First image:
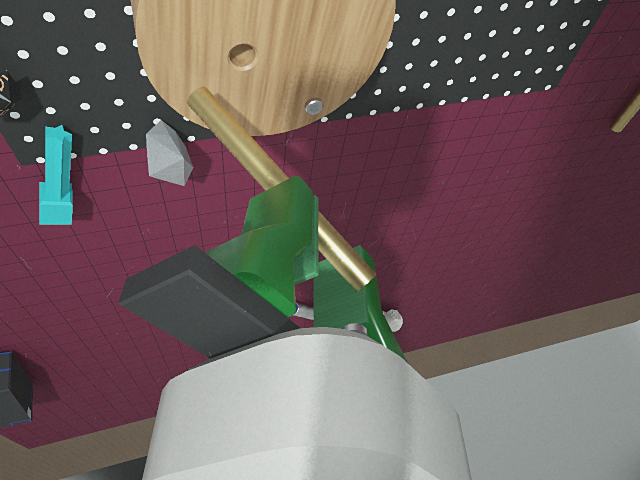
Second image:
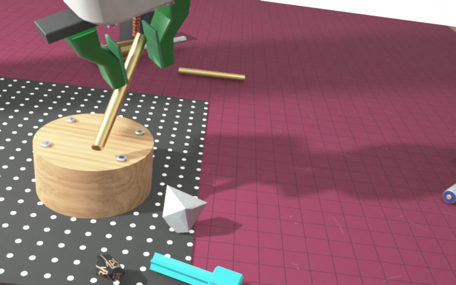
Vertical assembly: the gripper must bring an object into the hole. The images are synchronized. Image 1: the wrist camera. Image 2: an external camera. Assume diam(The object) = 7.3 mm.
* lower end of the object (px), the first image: [197, 96]
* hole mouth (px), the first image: [243, 57]
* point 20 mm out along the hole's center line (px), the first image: [257, 102]
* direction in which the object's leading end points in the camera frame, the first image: [-0.67, -0.74, 0.11]
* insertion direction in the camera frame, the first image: [-0.28, -0.82, 0.51]
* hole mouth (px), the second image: [98, 147]
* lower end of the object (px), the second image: [98, 145]
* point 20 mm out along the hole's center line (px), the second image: [98, 119]
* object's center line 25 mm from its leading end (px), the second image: [114, 106]
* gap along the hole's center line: 10.2 mm
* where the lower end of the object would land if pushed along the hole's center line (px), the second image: [98, 160]
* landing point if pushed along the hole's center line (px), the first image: [192, 73]

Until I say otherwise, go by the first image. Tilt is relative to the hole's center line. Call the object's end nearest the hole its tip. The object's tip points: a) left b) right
a

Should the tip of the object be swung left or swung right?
It should be swung right.

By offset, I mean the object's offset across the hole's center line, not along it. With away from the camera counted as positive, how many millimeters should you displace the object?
-1.4 mm

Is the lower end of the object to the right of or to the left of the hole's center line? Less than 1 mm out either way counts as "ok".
left

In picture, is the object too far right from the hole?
No

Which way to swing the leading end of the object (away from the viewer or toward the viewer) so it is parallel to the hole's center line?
away

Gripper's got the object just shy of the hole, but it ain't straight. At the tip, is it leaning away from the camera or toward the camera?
Toward
